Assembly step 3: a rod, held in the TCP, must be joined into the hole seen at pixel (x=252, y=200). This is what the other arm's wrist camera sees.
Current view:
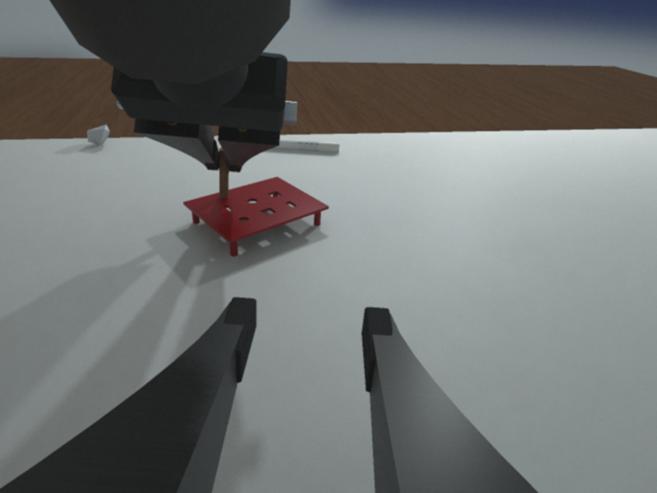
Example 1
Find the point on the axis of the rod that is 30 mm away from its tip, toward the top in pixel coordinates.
(224, 156)

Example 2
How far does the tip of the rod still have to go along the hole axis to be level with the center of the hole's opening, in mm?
0.4 mm

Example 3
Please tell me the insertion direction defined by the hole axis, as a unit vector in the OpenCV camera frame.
[-0.05, 0.85, 0.53]

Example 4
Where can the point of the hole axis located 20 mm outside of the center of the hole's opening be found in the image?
(251, 174)

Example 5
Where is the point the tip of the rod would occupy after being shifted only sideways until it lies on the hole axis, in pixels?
(252, 200)

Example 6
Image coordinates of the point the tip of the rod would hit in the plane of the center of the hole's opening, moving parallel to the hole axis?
(224, 197)

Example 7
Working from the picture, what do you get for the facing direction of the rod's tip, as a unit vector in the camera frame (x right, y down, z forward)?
[-0.12, 0.85, 0.51]

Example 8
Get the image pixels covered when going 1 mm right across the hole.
1.4

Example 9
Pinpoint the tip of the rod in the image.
(223, 196)

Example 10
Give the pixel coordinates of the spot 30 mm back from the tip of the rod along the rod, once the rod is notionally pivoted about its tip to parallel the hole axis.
(220, 156)

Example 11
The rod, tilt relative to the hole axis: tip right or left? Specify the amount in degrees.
Left, 4°

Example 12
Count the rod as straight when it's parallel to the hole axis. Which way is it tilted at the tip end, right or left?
left

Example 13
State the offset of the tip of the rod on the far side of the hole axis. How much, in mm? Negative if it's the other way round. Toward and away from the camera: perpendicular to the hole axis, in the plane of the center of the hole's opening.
+7.7
